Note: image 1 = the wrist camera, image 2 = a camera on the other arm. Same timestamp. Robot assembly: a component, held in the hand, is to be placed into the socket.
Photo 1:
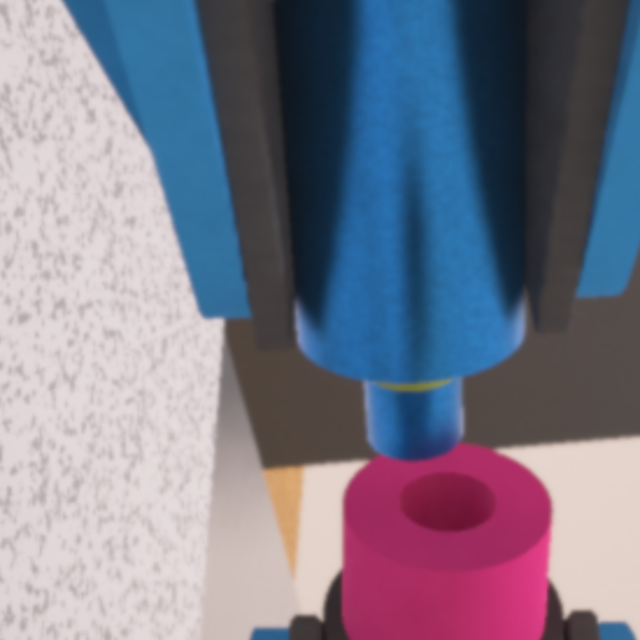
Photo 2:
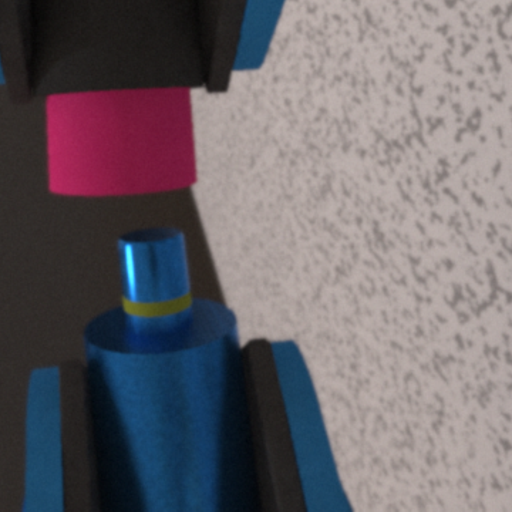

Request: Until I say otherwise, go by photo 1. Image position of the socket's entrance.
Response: (447, 500)

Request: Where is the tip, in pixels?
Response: (415, 435)

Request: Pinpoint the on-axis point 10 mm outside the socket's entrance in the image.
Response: (451, 380)

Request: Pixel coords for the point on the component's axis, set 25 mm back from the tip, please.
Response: (403, 97)

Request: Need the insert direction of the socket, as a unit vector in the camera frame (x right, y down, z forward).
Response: [-0.03, 0.95, 0.32]

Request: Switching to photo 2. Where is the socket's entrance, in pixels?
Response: (123, 184)

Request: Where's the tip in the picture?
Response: (149, 234)

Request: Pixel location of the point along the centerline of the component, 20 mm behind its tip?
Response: (173, 444)

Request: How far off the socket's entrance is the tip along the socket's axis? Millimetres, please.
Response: 5.3 mm

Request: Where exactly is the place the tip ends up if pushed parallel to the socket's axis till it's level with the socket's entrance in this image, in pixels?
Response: (146, 182)

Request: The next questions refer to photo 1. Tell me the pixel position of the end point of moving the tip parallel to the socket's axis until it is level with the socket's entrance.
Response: (413, 498)

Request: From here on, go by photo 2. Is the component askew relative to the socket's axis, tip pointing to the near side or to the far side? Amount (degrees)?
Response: Near side, 0.3°

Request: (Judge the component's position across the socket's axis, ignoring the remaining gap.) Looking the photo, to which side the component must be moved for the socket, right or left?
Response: Left

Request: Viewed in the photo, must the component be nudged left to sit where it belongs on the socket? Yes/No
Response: Yes

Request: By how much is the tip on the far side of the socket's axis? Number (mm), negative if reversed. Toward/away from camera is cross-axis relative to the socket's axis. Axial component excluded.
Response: 0.5

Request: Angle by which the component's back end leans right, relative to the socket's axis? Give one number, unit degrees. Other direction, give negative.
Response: 2.9

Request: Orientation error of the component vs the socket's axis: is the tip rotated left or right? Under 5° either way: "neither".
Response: neither
